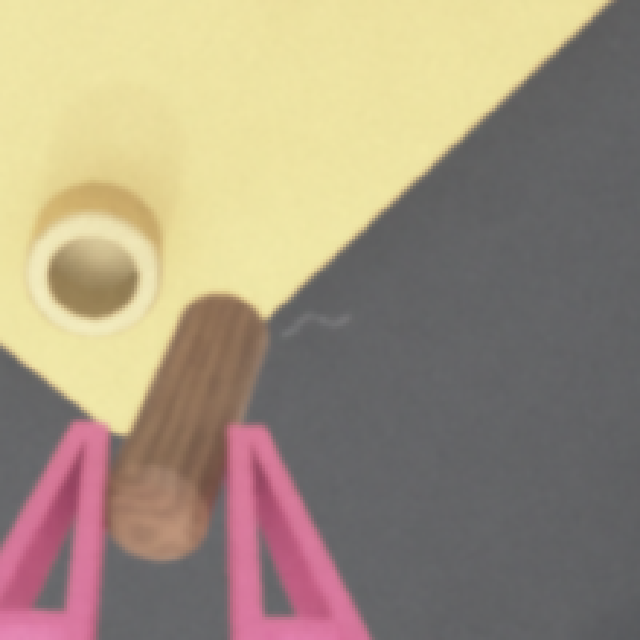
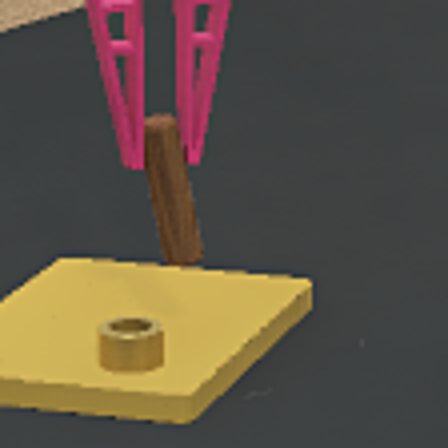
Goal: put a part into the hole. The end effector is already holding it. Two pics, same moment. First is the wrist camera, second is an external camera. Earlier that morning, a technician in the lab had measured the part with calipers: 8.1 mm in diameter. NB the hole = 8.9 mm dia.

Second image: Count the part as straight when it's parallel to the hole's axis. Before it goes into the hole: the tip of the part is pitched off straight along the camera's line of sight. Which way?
Away from the lens

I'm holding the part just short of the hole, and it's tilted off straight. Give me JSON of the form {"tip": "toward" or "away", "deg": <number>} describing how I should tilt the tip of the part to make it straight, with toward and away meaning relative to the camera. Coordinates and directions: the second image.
{"tip": "toward", "deg": 4}

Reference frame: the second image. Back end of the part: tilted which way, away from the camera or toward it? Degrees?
Toward the camera, 4°

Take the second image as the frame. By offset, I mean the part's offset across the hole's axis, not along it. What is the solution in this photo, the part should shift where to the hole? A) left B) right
A

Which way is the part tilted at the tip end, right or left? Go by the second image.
Right

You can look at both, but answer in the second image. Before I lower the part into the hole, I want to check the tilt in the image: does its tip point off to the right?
Yes

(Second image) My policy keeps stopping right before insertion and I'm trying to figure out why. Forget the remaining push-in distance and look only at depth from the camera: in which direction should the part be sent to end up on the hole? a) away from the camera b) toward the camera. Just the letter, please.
b

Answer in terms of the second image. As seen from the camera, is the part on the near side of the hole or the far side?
far
